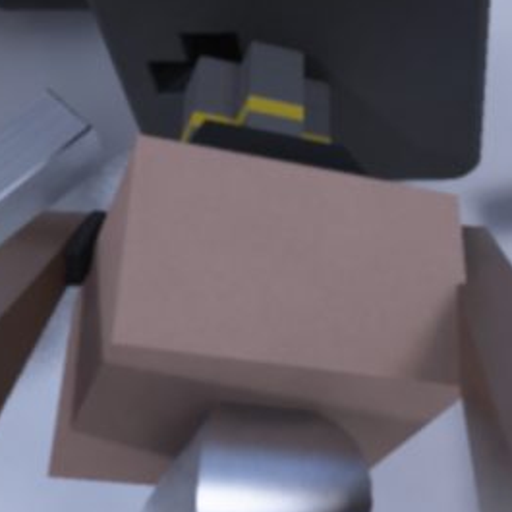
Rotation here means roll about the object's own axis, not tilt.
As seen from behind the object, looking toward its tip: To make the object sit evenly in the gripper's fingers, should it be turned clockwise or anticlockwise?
anticlockwise
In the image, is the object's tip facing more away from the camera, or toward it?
away
